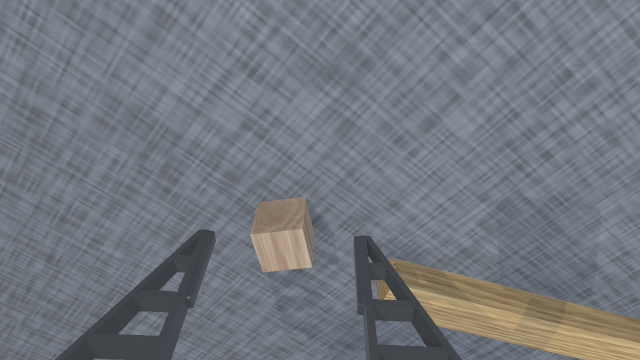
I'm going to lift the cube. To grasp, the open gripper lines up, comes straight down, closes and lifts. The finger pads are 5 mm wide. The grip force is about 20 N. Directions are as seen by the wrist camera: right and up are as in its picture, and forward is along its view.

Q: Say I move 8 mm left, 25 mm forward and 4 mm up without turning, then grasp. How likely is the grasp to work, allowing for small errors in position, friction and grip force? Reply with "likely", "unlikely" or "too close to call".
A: likely

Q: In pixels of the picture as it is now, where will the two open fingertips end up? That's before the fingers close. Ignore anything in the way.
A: (212, 218) and (330, 223)
